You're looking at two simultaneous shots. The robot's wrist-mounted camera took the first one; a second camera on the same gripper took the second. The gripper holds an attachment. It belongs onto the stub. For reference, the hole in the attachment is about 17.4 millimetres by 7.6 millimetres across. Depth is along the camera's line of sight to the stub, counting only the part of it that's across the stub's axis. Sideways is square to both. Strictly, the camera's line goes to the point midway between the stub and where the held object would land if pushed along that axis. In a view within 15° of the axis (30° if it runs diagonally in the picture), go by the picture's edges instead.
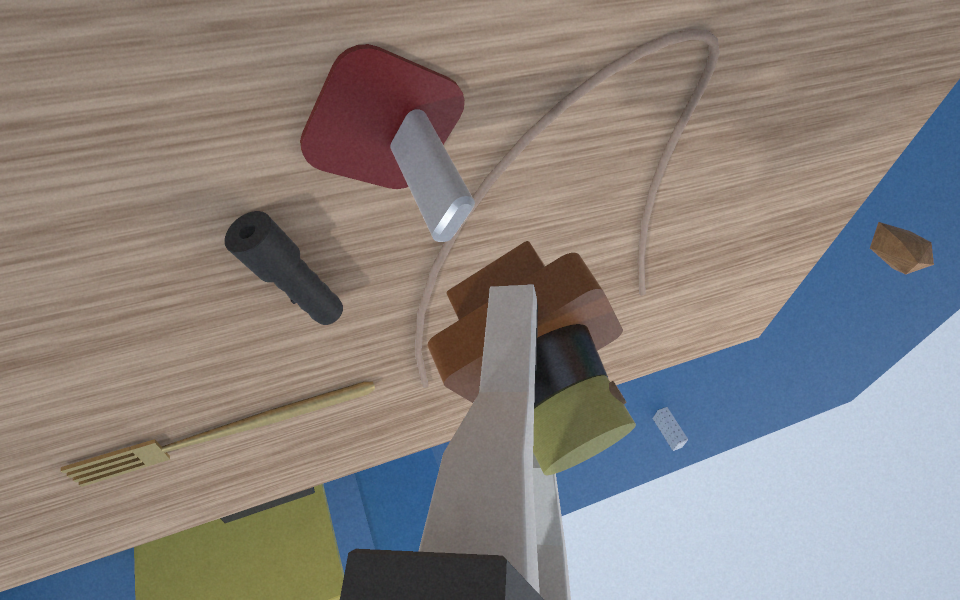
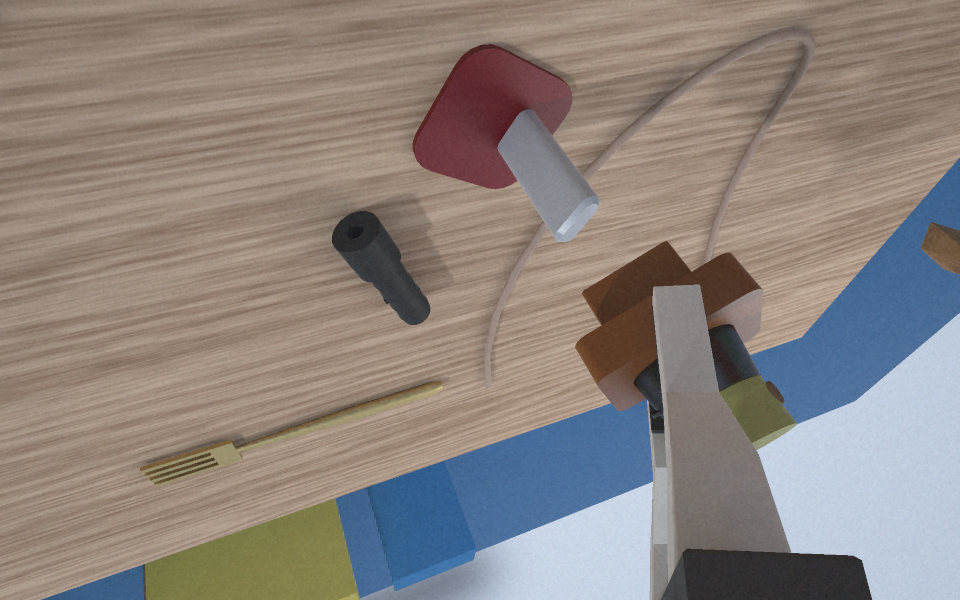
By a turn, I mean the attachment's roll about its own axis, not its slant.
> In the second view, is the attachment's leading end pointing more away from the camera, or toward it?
Away

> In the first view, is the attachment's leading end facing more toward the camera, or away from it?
Away

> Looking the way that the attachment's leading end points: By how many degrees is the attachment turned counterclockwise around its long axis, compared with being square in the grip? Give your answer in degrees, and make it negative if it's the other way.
13
